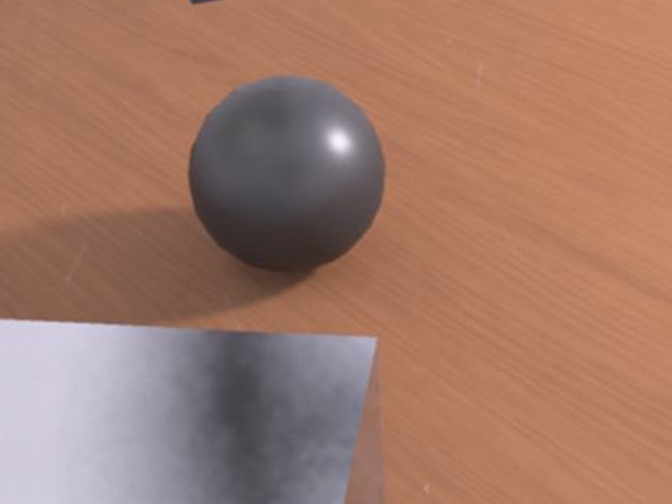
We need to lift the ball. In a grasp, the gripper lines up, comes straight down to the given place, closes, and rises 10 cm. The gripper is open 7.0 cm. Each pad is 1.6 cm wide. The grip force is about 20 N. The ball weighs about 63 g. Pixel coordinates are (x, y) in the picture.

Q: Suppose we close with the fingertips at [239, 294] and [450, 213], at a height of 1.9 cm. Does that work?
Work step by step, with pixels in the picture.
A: Way in: clear.
The fingers overlap it by 2.6 cm from their tips.
They only catch its edge, so the first finger pushes it aside.
Answer: No
